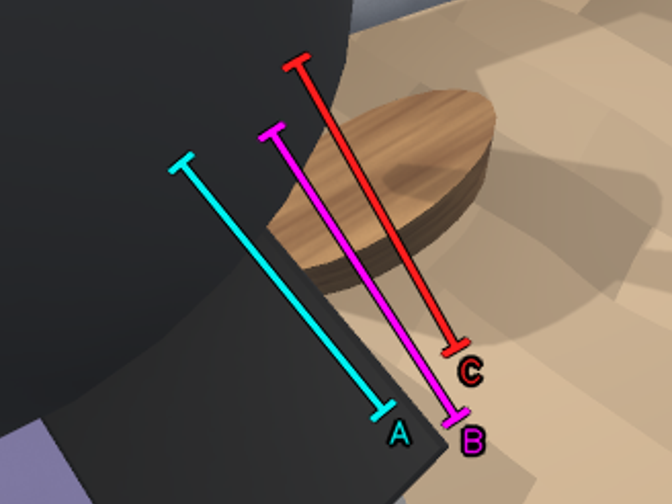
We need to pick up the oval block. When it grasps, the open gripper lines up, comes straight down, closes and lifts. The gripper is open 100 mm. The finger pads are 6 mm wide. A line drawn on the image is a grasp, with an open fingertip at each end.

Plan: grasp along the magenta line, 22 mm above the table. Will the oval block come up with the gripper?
Yes.
